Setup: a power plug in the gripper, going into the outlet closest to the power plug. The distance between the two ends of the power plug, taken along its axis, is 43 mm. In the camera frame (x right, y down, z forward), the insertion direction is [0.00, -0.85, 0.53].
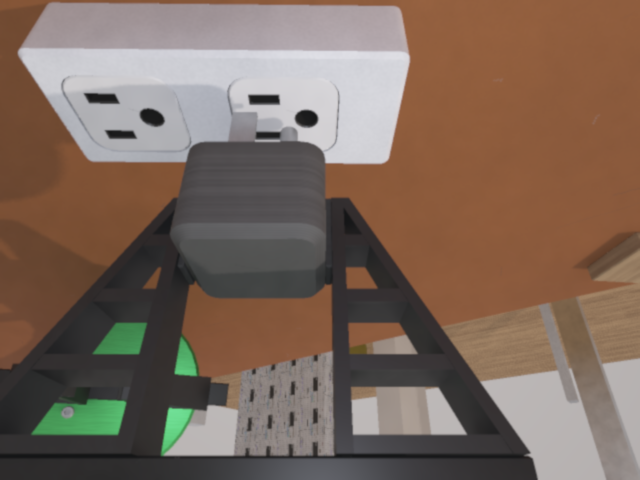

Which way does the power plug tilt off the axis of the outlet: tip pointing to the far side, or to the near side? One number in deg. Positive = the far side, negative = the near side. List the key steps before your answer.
Tip at x=267, y=131
30 mm back along its center line: x=259, y=222
If it were straight, that would be at x=259, y=222
The difference has a component of 0.1 px to the near side
At about 2.37 px/mm, that's 0.1 / 2.37 = 0.0 mm
Its back end leans asin(0.0 / 30) = 0° that way
So: 0

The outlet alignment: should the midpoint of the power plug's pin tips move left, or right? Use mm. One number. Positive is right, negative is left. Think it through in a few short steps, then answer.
Tip at x=267, y=131, outlet at x=285, y=118
Gap along the axis ≈ 3.7 mm
Pushed straight in, it lands at x=268, y=122
Its miss has a component of 16.3 px left
Scale that way ≈ 3.64 px/mm
Offset = 16.3 / 3.64 = 4.5 mm
So: 4.5

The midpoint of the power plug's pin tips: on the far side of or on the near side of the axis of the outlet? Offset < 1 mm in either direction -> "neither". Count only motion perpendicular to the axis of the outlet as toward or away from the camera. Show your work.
Tip at x=267, y=131, outlet at x=285, y=118
Gap along the axis ≈ 3.7 mm
Pushed straight in, it lands at x=268, y=122
Its miss has a component of 5.3 px to the far side
Scale that way ≈ 2.77 px/mm
Offset = 5.3 / 2.77 = 1.9 mm
So: Far side

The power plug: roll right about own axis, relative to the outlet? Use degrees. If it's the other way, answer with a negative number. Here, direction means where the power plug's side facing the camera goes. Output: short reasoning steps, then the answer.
Across its tip, its midline runs from x=237, y=131 to x=297, y=131
Matched to the outlet, that would run from x=237, y=131 to x=297, y=132
So it's rolled about 1° left
So: -1
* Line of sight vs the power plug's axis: 44°
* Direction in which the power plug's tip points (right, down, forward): [0.00, -0.85, 0.53]
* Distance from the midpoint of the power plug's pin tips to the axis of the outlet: 4.8 mm
